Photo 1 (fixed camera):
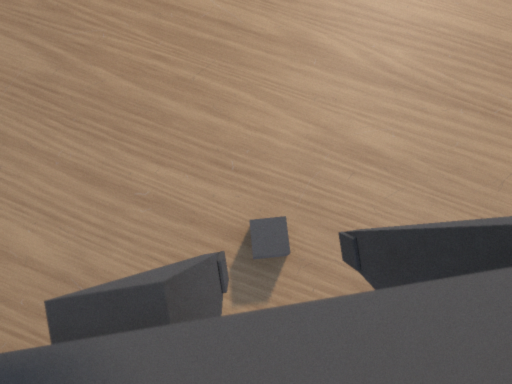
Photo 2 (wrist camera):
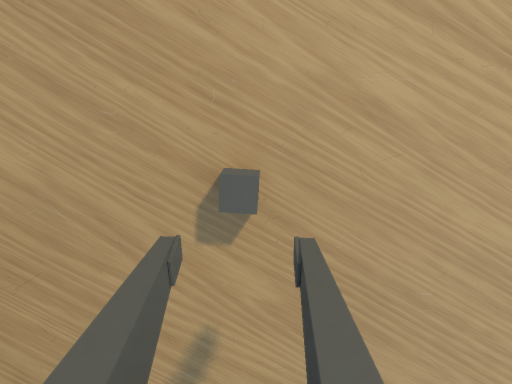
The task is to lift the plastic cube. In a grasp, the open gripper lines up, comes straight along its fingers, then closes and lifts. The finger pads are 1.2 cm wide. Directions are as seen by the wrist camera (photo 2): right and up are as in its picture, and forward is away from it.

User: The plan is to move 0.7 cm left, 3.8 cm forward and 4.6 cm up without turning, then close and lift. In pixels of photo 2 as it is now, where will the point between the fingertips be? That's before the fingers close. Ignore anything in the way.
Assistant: (227, 148)

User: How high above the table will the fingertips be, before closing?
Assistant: 1.5 cm

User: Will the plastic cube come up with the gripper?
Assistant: No.

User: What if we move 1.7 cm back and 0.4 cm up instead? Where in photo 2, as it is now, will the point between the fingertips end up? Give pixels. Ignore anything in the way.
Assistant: (236, 242)

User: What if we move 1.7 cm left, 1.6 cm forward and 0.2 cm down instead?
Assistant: (203, 247)
